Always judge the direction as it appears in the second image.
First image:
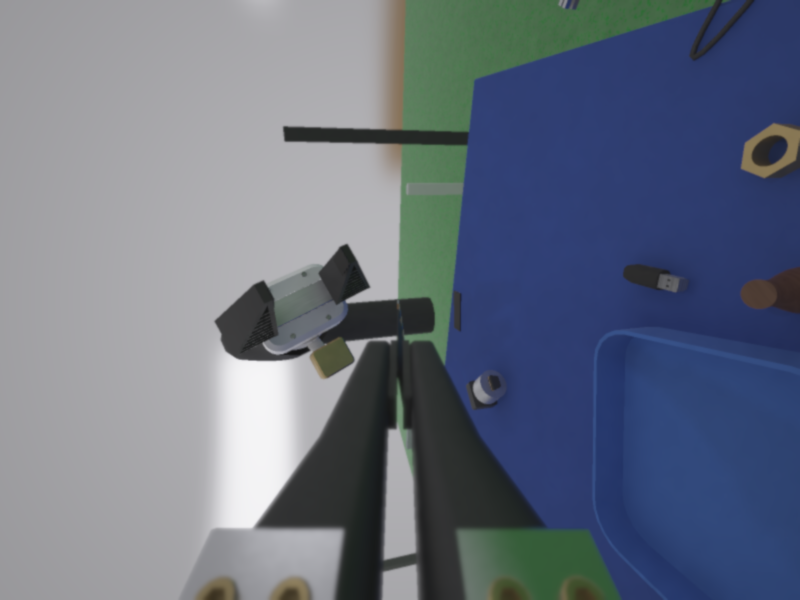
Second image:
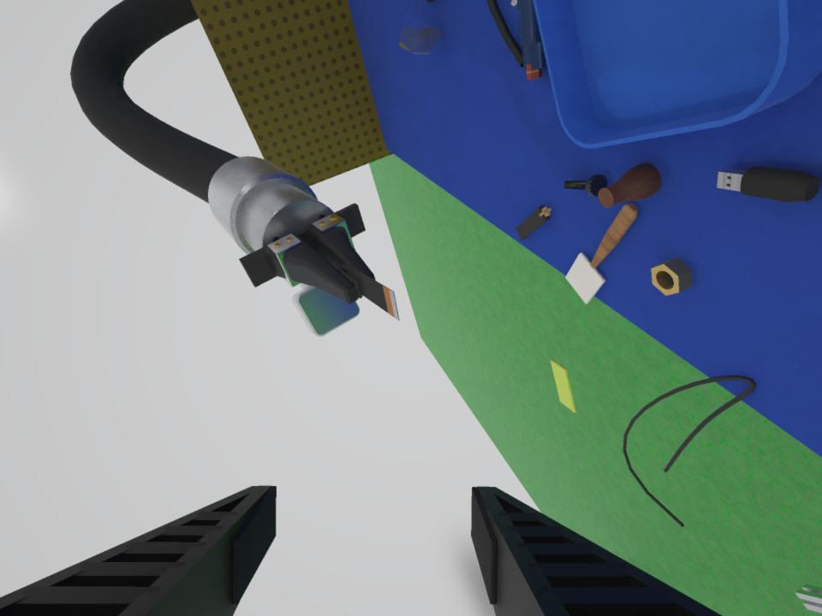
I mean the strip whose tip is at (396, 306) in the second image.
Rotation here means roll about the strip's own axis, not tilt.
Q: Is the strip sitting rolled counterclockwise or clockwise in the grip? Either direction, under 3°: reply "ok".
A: Clockwise
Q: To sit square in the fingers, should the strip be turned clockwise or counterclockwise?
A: Counterclockwise
